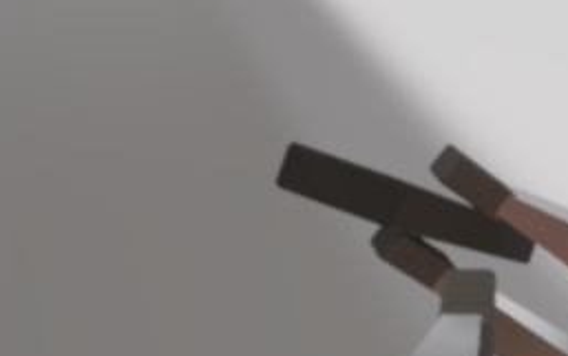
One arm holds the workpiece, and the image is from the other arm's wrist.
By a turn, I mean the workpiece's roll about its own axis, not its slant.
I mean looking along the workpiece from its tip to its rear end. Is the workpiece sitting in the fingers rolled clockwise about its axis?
no
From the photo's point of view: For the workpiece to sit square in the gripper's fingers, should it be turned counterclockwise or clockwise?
clockwise
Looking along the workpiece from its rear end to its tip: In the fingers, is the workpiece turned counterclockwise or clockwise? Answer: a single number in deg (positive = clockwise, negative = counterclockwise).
21
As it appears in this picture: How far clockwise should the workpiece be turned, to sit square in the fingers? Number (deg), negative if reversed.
21
